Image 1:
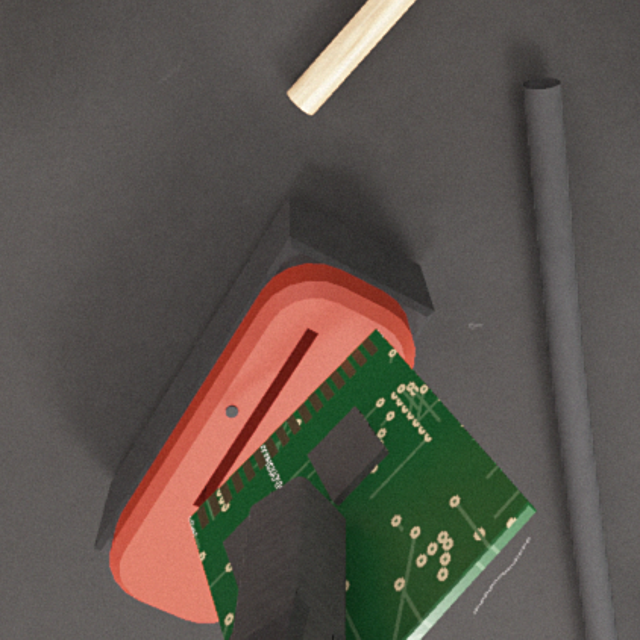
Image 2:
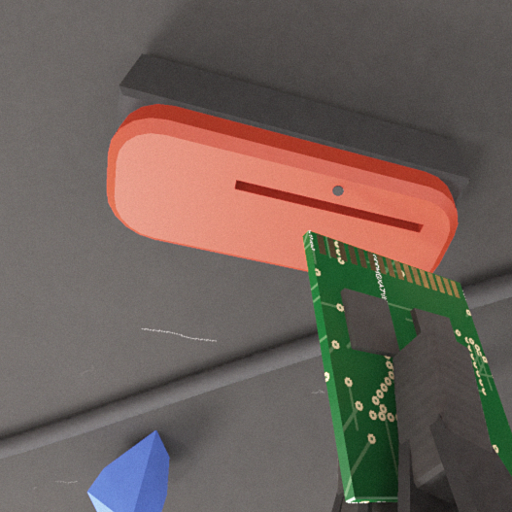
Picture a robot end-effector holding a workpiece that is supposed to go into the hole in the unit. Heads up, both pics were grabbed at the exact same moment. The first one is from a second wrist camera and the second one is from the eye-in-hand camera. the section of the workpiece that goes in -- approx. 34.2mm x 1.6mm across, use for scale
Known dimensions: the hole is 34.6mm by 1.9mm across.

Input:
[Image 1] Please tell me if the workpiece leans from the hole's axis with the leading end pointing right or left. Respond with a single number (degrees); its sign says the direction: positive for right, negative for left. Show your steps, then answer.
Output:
Leading end at (287, 423)
30 mm back along its center line: (374, 584)
If it were straight, that would be at (289, 619)
The difference has a component of 84.8 px right
At about 9.9 px/mm, that's 84.8 / 9.9 = 8.6 mm
Its rear end leans asin(8.6 / 30) = 17° that way, so its leading end points left
So: -17

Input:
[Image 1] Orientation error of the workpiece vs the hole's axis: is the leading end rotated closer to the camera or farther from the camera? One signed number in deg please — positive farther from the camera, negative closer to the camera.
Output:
5

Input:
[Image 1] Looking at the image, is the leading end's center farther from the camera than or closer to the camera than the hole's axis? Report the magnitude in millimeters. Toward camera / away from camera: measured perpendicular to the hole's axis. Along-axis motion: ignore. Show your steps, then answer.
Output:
Image 1: leading end at (287, 423), hole at (254, 421)
Image 2: leading end at (389, 260), hole at (332, 207)
Let g be the gap along the axis, d the offset away from image 1's camera, and s the offset to the right in image 1
s ≈ 4.7 mm
In image 1 it looks 0.2 mm out along the axis: 0.6 g + 0.8 d - 0.02 s = 0.2
In image 2 it looks 9.4 mm across the axis (right is positive): -0.98 d + 0.21 s = 9.4
Solving: g = 11.9 mm, d = -8.6 mm
So: closer, 8.6 mm

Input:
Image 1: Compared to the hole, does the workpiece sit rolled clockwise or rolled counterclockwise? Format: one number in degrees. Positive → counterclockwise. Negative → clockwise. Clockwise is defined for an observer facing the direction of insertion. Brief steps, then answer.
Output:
Across its leading end, its midline runs from (192, 520) to (378, 330)
Matched to the hole, that would run from (227, 538) to (347, 309)
So it's rolled about 20° clockwise
So: -20

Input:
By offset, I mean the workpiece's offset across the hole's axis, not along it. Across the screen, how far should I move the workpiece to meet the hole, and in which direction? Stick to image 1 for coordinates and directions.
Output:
4.7 mm to the left
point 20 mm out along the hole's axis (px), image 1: (249, 524)
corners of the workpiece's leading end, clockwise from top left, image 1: (375, 327), (382, 334), (196, 524), (188, 517)
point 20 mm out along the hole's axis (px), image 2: (332, 281)
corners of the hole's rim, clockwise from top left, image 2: (236, 179), (423, 224), (419, 232), (234, 189)
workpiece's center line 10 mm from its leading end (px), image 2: (402, 312)
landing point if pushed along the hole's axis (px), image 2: (383, 219)
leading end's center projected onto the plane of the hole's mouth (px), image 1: (286, 370)

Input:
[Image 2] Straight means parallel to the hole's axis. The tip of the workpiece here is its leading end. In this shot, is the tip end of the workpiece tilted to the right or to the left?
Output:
It's tilted to the left.

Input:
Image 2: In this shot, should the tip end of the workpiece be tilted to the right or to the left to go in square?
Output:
It should be tilted to the right.
